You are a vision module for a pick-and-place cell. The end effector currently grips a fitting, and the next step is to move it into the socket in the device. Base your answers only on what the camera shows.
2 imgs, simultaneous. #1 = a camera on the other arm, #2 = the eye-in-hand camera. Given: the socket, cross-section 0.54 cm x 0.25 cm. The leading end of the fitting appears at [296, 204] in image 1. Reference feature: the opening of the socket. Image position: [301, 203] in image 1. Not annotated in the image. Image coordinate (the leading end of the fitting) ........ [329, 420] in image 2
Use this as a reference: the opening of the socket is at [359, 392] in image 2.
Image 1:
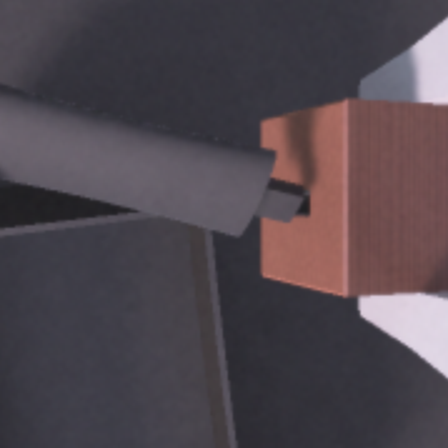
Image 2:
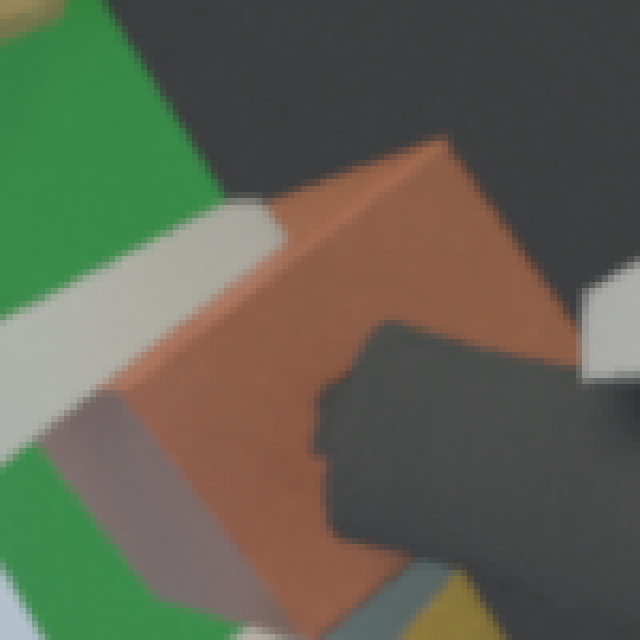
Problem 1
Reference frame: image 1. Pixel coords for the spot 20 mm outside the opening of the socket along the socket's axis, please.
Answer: [131, 204]
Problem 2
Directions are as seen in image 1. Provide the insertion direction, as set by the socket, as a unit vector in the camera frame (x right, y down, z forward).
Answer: [0.90, 0.00, 0.44]
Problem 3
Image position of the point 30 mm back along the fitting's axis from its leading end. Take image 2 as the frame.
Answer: [596, 492]
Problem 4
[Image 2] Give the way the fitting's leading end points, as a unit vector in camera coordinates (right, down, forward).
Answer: [-0.56, -0.16, 0.81]
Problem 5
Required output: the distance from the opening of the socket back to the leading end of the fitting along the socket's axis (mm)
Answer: 2 mm
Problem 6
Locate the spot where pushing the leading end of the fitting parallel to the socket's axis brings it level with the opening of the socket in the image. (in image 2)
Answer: [321, 420]
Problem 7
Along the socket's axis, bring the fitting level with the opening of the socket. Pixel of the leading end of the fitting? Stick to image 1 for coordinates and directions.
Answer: [310, 204]
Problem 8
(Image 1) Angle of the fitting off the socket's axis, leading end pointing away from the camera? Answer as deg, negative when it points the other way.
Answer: -4
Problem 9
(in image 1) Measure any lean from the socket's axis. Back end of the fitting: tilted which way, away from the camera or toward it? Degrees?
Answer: Away from the camera, 4°
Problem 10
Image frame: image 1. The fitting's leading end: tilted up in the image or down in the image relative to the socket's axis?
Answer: down
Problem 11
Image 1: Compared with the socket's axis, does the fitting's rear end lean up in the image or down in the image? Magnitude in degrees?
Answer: up, 13°
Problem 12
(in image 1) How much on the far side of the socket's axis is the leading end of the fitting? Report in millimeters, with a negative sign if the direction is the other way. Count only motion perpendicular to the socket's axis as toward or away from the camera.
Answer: -3
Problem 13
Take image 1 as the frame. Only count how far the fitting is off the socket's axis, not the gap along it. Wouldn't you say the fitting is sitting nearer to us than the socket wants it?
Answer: Yes
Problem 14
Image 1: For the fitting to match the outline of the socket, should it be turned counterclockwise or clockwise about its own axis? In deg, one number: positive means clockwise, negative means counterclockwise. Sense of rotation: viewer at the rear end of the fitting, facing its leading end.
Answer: 41
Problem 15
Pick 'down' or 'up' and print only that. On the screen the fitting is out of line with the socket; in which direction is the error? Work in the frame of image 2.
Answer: down
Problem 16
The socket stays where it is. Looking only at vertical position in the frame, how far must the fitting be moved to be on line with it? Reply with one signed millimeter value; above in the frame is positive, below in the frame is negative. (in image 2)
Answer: +2 mm
